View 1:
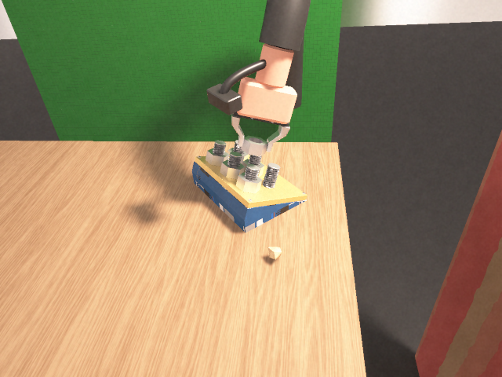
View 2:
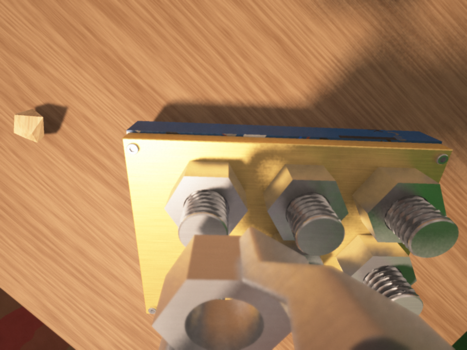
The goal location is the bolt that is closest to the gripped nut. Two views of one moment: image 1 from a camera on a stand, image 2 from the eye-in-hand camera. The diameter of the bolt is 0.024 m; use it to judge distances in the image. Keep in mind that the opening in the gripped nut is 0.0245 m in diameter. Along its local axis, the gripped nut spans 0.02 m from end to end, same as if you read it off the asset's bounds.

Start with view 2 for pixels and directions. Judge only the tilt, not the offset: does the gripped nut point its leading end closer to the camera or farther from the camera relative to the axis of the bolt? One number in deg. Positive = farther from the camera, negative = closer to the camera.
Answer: 1
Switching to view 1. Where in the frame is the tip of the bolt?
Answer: [253, 166]
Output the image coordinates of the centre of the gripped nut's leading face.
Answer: [253, 151]
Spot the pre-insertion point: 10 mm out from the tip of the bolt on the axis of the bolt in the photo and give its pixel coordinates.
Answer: [254, 161]
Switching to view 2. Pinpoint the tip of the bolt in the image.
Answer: [203, 235]
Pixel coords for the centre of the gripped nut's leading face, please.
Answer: [225, 276]
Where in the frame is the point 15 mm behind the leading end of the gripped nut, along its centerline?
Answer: [224, 311]
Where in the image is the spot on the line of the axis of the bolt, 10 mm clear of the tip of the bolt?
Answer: [201, 249]
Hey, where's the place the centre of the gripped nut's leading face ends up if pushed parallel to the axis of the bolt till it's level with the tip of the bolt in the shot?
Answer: [225, 234]
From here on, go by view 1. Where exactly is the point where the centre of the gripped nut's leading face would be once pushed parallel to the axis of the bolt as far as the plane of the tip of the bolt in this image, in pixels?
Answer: [249, 164]
